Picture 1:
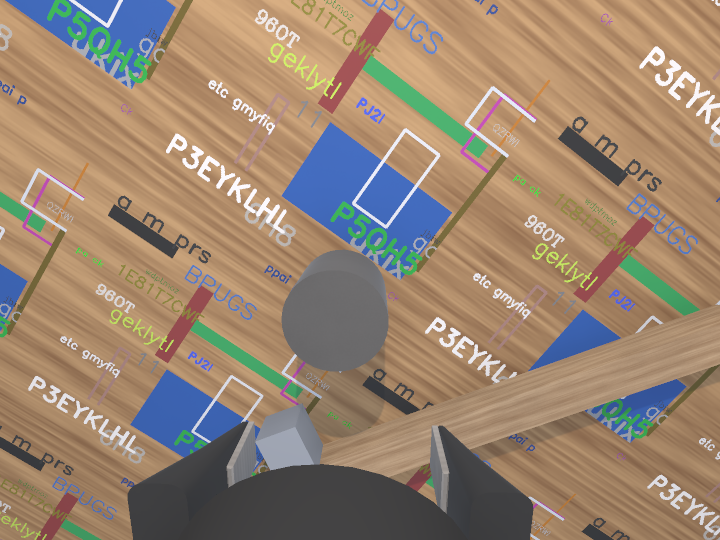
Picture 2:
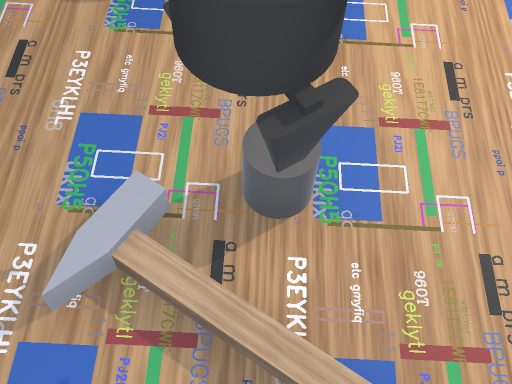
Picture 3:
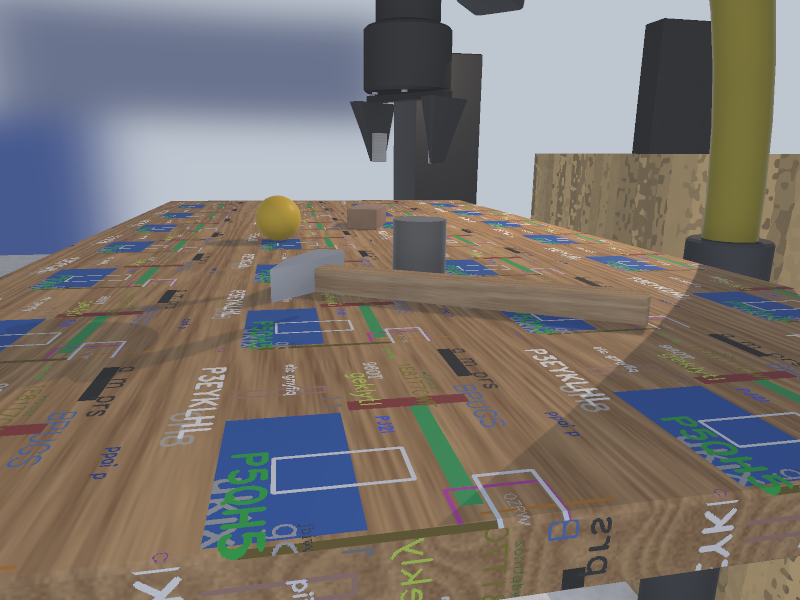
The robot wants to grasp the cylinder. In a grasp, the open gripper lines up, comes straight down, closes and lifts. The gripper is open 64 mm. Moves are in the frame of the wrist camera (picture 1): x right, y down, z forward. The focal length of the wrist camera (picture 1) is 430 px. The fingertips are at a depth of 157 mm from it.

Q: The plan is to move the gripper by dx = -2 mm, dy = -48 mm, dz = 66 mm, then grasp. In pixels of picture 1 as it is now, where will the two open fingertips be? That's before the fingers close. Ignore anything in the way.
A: (282, 298) and (405, 300)

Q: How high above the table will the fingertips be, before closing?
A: 27 mm

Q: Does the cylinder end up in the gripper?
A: Yes

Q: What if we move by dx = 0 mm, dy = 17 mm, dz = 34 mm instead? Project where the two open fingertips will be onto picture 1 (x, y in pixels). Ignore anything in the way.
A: (274, 448) and (417, 451)

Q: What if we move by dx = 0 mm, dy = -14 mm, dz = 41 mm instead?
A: (277, 376) and (415, 379)
